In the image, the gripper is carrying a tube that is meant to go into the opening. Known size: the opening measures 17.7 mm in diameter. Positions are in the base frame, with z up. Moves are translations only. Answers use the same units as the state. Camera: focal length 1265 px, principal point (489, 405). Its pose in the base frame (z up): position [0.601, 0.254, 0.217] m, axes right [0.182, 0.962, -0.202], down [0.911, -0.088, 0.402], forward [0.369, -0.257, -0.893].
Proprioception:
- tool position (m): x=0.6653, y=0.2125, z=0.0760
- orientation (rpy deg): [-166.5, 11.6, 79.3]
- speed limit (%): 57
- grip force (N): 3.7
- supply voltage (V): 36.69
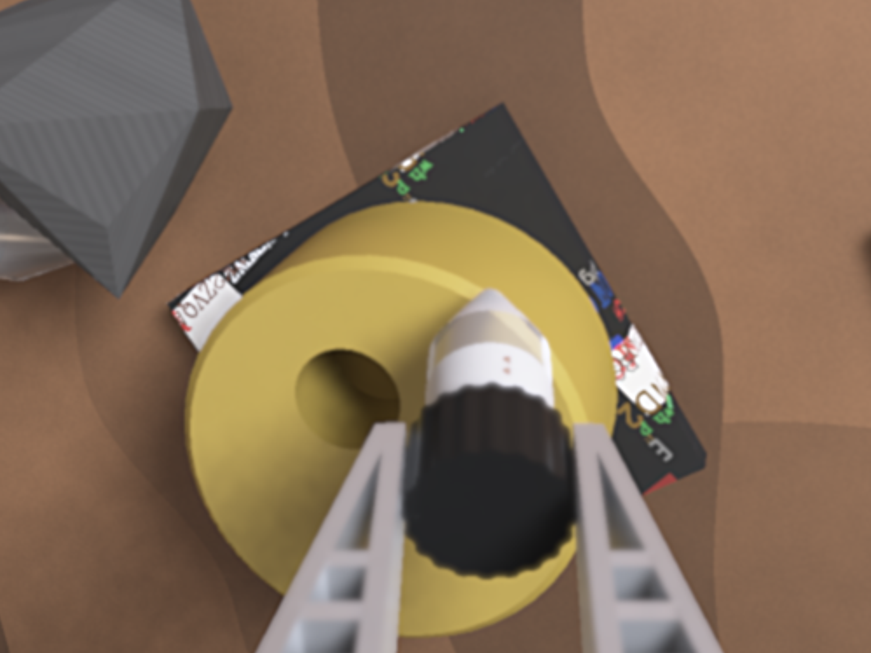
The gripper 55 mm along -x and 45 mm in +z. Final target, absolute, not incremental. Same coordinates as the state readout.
x=0.6103, y=0.2125, z=0.1210
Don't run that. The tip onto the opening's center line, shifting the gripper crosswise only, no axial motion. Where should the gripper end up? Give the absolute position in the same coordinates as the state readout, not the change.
x=0.6799, y=0.1855, z=0.0760
